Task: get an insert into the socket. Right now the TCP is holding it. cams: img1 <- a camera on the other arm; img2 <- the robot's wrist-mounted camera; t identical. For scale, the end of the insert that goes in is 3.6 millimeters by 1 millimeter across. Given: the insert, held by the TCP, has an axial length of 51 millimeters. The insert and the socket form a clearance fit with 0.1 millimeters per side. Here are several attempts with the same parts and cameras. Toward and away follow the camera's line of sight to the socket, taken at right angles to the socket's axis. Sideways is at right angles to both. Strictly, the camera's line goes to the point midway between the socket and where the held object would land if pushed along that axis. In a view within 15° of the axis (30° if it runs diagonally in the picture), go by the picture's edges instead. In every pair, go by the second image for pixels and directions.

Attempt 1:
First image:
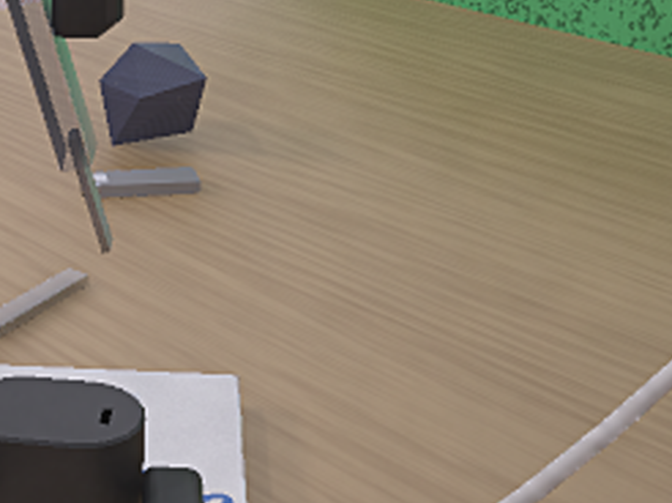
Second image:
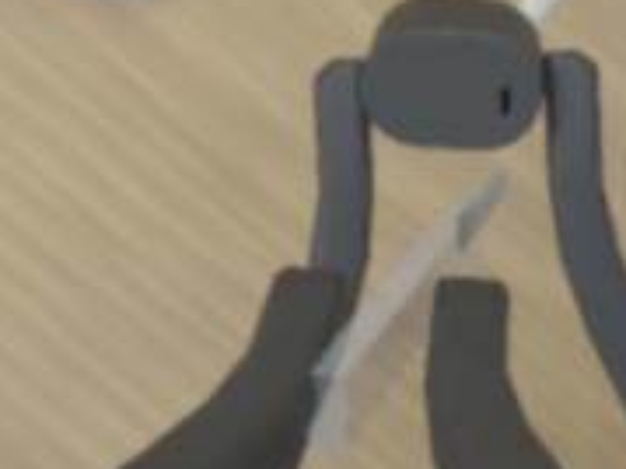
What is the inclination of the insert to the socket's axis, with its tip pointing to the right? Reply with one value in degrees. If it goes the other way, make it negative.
17

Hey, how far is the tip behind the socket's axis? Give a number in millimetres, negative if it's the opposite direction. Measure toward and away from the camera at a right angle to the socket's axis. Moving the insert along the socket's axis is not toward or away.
1.3

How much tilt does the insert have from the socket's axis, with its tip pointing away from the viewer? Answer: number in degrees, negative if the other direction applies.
-4

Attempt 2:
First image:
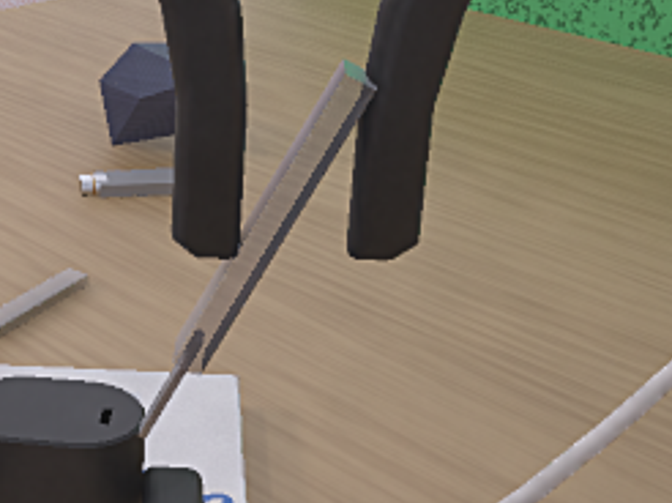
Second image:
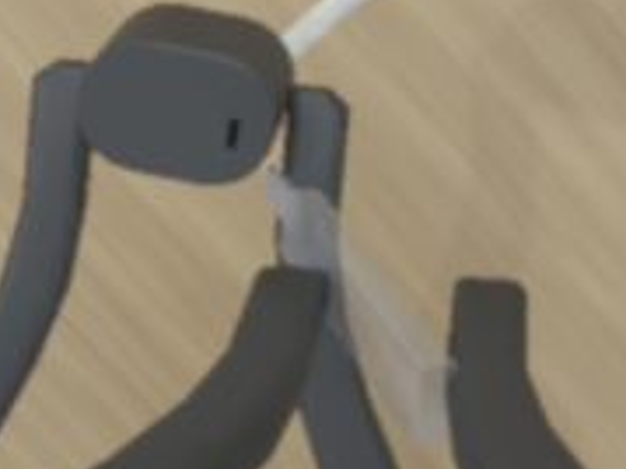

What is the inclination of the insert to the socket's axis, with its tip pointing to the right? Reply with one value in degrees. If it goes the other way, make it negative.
-25

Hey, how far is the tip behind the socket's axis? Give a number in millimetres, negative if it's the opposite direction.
2.9

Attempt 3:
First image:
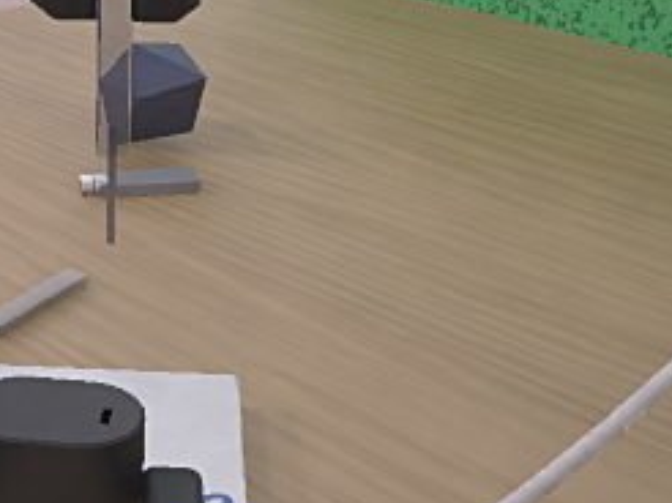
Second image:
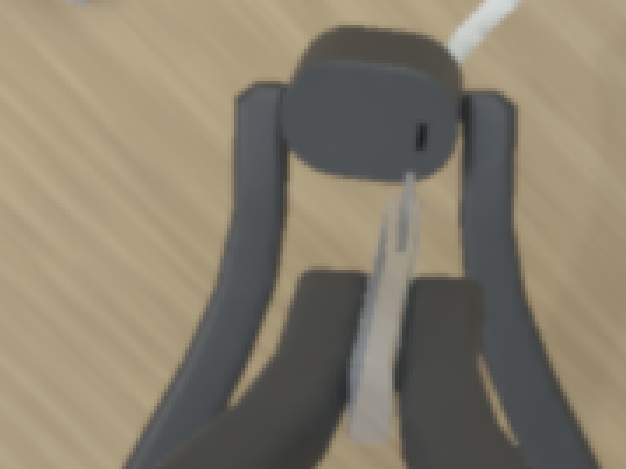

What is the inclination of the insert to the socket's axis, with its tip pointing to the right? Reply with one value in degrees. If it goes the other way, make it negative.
0

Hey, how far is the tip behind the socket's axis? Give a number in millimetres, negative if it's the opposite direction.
-2.4

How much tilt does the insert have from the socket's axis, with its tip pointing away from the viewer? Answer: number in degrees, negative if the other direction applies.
0

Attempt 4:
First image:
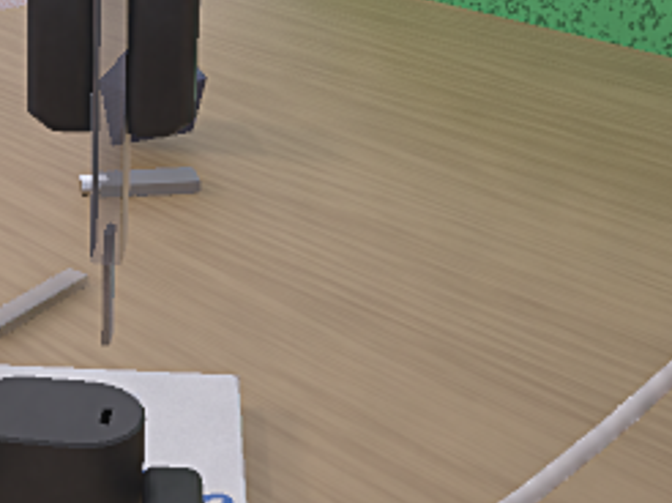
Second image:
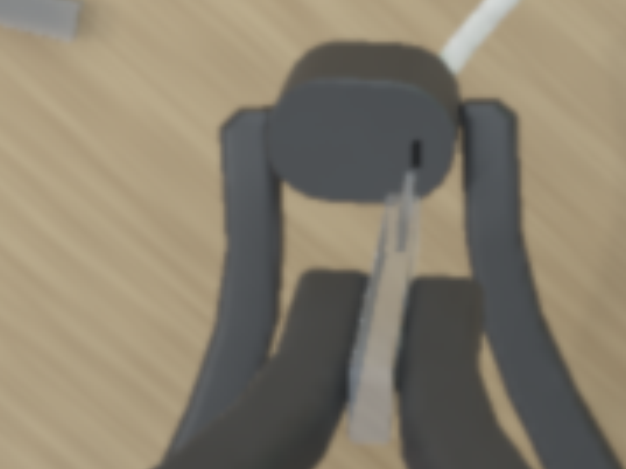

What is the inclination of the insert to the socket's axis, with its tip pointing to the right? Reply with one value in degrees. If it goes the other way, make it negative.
0

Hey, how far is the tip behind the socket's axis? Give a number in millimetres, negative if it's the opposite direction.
0.0

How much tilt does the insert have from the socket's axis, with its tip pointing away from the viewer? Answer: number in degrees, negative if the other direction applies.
0

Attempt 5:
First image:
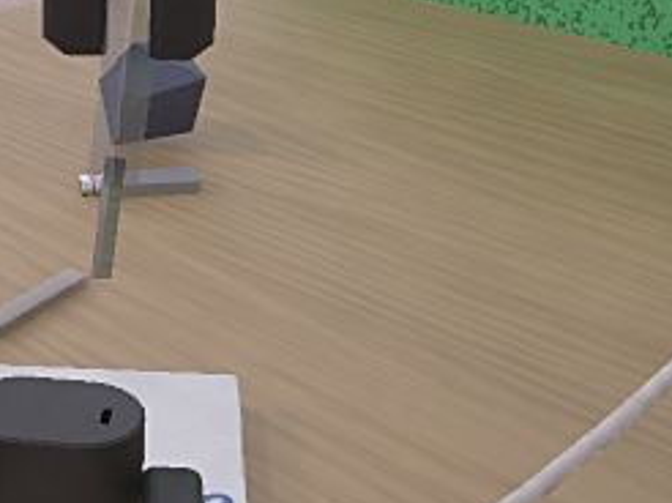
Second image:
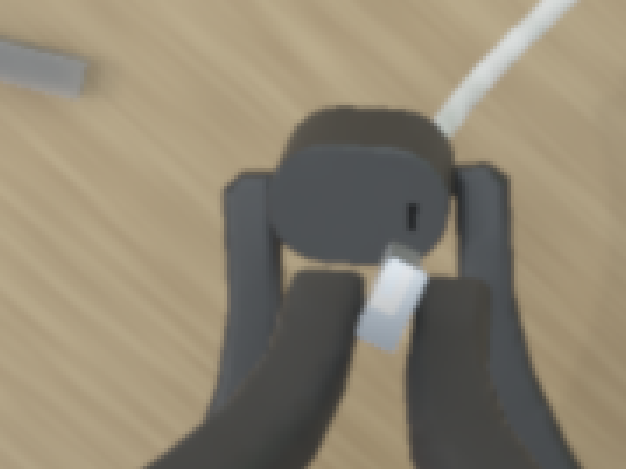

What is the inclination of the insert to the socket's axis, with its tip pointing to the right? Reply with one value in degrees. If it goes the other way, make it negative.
-1

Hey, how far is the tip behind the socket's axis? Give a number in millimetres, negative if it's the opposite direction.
-0.4

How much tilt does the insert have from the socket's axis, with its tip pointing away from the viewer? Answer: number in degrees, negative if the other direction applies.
21
